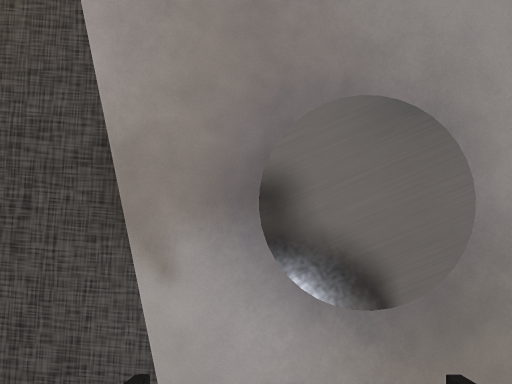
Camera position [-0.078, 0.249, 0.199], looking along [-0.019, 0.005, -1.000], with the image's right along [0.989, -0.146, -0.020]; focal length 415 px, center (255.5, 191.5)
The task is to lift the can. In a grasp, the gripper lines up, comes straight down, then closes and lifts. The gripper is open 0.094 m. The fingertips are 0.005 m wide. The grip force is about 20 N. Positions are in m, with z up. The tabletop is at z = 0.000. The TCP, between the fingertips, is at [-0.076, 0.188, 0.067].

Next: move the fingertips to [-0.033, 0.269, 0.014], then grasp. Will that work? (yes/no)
no

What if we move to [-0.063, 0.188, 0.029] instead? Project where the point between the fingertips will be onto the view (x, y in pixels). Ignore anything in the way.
[322, 335]
